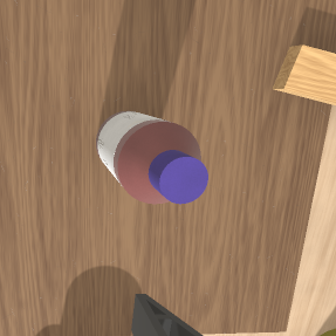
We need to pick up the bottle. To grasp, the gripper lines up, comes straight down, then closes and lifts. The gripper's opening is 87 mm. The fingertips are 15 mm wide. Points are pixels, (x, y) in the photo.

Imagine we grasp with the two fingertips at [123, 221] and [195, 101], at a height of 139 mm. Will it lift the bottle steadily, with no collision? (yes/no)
yes
